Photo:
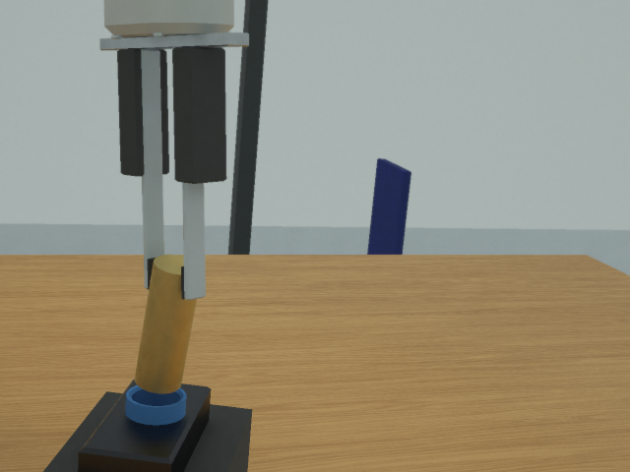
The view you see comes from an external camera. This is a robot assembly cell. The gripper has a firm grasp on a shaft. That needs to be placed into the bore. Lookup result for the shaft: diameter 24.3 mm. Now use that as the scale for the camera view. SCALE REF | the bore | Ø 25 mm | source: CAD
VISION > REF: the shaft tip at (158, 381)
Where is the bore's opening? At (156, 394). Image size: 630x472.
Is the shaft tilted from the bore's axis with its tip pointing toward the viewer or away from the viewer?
away
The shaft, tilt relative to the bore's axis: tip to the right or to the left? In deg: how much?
6° left
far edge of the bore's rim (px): (156, 385)
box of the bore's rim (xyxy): [132, 385, 180, 404]
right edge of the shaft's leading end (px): (181, 383)
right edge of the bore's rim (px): (180, 395)
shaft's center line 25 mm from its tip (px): (165, 338)
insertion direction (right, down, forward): [-0.09, 0.97, 0.24]
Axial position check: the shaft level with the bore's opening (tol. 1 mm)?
no
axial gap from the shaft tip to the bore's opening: 7 mm
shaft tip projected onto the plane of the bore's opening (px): (157, 394)
